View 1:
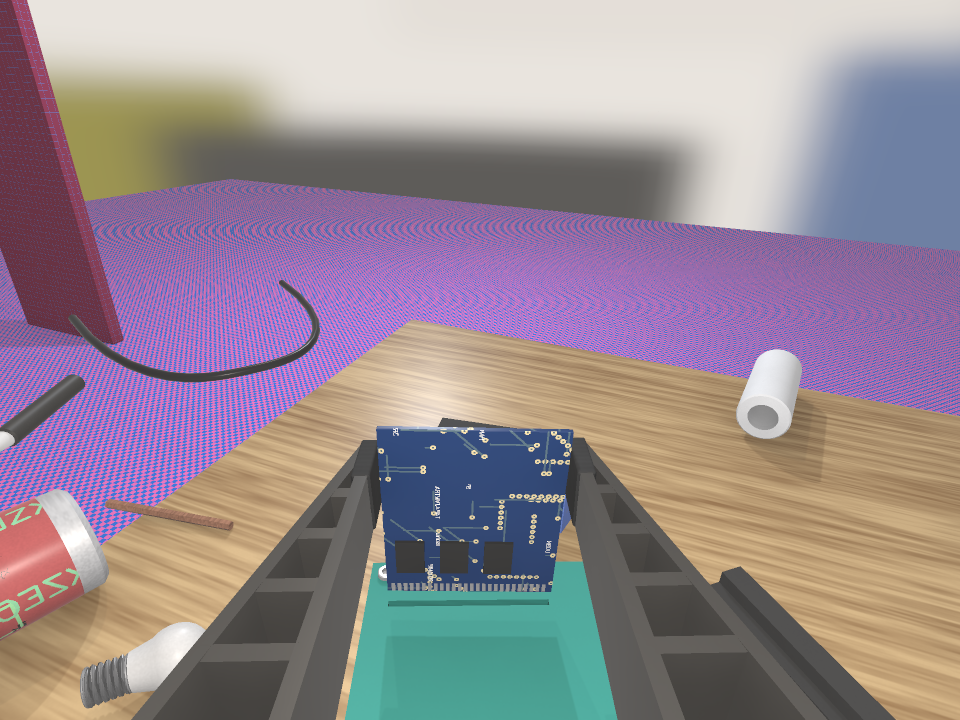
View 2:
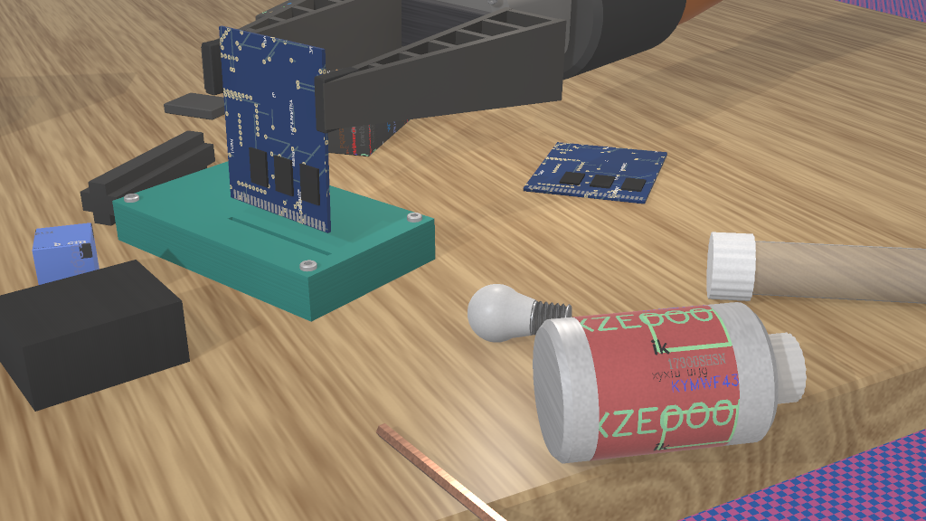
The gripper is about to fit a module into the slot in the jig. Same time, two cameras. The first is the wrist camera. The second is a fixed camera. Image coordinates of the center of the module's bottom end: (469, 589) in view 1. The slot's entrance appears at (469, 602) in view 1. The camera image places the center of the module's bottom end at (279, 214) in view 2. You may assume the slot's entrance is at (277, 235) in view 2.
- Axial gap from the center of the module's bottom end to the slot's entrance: 8.1 mm
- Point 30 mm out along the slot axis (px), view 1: (471, 537)
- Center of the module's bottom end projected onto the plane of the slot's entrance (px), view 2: (280, 234)
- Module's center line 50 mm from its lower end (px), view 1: (473, 474)

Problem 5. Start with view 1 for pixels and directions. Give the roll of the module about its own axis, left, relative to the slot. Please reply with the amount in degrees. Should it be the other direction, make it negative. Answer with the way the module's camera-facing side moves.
1
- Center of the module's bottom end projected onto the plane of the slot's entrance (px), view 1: (469, 606)

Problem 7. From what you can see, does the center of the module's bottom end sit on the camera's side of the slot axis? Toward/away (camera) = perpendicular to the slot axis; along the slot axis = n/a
Yes

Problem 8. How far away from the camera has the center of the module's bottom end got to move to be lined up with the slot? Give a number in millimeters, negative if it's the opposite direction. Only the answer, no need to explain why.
1.4

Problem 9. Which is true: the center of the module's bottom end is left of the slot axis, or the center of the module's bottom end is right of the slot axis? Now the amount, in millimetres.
Right, 0.1 mm
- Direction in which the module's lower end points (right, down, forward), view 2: [-0.01, 0.92, 0.39]
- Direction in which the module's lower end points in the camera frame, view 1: [-0.03, 0.88, 0.47]
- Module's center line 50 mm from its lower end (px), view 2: (272, 82)
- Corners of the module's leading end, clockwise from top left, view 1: (390, 586), (548, 588), (548, 592), (390, 591)

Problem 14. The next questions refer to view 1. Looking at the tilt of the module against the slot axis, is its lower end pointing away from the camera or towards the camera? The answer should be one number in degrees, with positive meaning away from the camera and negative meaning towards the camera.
2
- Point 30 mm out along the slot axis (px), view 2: (271, 159)

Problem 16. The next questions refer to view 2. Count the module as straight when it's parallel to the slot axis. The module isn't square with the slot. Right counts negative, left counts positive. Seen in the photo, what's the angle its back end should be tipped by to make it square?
2°

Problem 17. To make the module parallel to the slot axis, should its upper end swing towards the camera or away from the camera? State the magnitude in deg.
Towards, 1°

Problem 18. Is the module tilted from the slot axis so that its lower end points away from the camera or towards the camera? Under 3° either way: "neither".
neither
